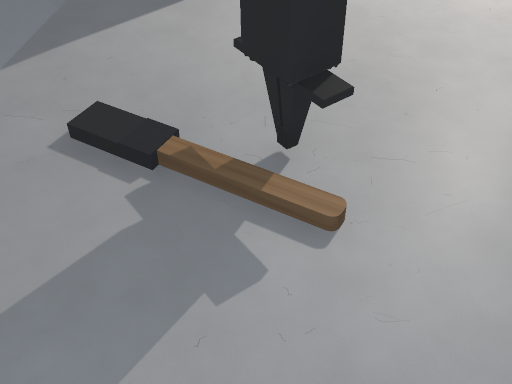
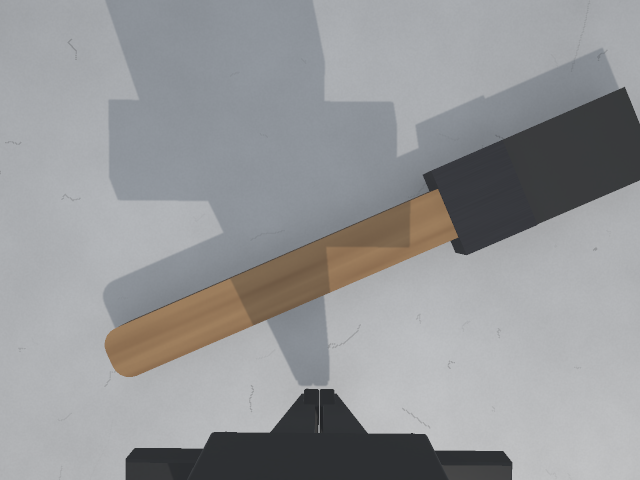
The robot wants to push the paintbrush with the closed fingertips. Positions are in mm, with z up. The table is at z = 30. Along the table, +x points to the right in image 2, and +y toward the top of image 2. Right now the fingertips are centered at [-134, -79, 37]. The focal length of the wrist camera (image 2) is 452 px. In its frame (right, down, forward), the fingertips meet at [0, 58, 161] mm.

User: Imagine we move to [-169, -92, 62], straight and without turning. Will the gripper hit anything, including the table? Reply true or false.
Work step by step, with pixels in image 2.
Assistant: Path of the gripper's tip: [319, 402] to [203, 475]
Height above the table: 7 mm to 32 mm
Nothing is in the way.
Answer: false
